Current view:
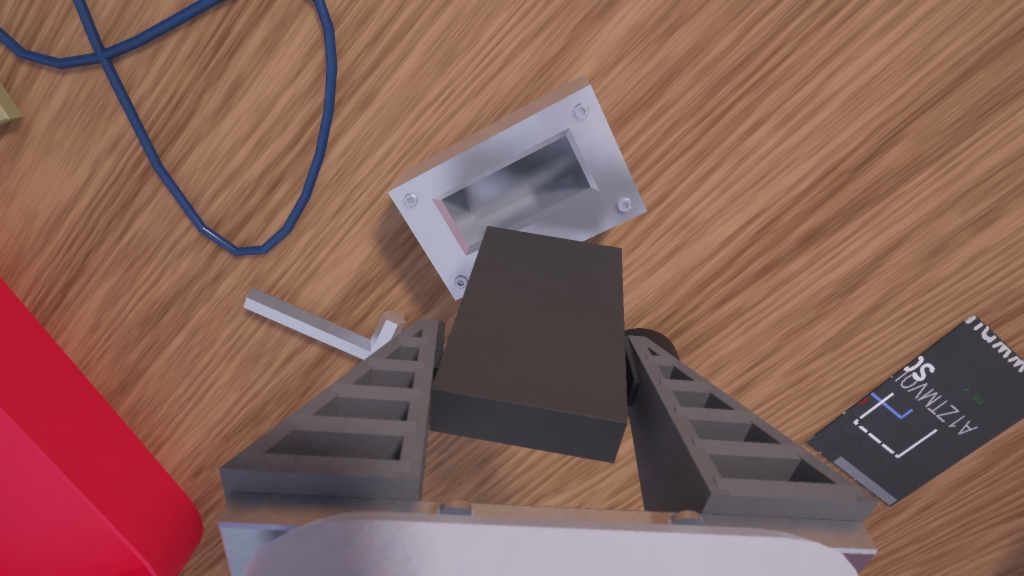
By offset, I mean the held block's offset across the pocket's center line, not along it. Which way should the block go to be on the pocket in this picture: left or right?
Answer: left
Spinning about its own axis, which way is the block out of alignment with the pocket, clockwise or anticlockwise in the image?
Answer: It's out clockwise.
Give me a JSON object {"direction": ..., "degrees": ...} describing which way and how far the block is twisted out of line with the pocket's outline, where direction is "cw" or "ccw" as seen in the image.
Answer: {"direction": "cw", "degrees": 35.2}
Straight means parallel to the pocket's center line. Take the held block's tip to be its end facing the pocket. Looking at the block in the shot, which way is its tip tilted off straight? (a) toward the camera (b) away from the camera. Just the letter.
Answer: a
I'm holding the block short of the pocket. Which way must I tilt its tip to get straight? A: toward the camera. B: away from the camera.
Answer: B
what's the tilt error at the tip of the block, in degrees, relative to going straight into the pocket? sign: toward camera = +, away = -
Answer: +9.7°
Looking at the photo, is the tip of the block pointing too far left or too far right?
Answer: It's pointing too far right.
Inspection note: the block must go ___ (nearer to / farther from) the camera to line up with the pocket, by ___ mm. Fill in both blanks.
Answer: Nearer to, 11.2 mm
